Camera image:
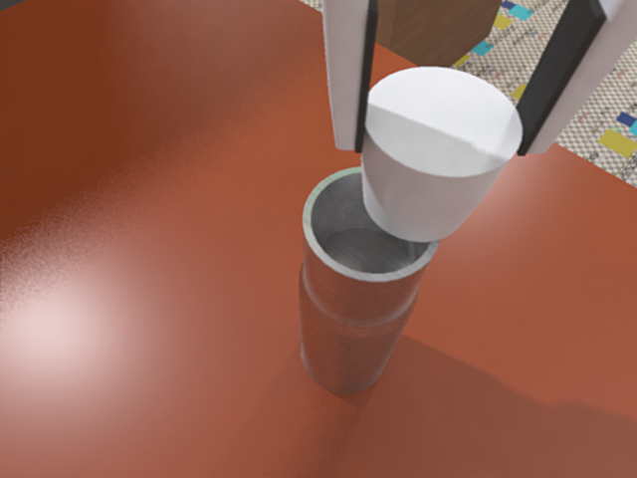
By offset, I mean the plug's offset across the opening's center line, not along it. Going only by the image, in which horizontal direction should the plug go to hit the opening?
Leftward
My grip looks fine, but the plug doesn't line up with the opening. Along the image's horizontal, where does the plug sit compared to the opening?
To the right of it.
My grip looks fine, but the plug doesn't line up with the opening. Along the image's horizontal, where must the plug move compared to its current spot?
To the left of it.
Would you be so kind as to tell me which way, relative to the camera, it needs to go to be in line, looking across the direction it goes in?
Toward the camera
